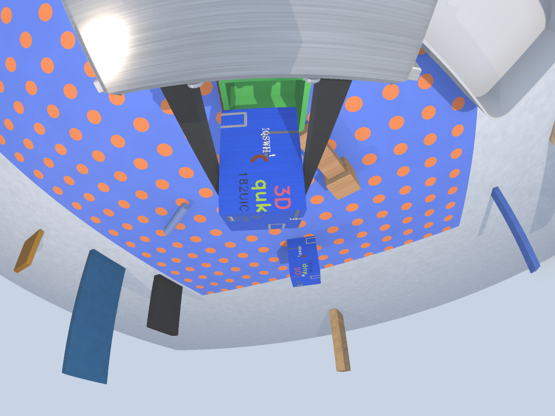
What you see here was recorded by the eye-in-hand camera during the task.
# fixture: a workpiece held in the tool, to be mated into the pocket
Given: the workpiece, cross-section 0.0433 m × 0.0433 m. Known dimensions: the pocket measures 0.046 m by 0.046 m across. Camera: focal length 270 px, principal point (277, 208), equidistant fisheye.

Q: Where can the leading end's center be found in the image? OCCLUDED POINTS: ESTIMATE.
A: (260, 128)

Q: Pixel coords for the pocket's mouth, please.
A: (265, 107)

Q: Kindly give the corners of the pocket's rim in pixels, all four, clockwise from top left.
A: (224, 82), (305, 80), (298, 129), (233, 131)

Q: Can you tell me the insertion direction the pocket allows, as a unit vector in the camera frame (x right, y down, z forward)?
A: [-0.05, -0.92, 0.38]

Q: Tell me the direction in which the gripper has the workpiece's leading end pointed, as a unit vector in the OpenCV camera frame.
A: [-0.06, -0.96, 0.28]

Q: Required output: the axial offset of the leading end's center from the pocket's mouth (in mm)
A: 8.6 mm

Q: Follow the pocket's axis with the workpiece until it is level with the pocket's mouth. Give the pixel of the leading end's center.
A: (259, 118)

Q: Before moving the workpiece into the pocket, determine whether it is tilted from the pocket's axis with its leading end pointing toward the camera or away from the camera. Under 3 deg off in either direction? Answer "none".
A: toward

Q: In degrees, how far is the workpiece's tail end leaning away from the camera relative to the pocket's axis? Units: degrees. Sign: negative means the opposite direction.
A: +6

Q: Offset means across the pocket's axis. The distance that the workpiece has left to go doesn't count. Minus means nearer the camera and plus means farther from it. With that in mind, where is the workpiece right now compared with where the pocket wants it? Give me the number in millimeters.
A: +10.2 mm

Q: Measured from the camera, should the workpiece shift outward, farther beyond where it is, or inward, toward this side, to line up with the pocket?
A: Inward
